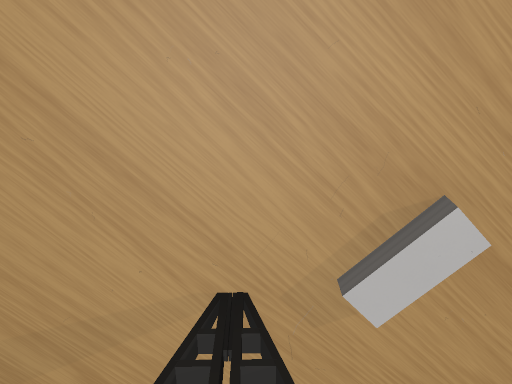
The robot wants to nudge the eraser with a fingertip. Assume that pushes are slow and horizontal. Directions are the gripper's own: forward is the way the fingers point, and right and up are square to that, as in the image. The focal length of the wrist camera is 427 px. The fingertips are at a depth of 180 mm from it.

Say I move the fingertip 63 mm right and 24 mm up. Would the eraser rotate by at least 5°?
No

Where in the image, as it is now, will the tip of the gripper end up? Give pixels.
[388, 246]
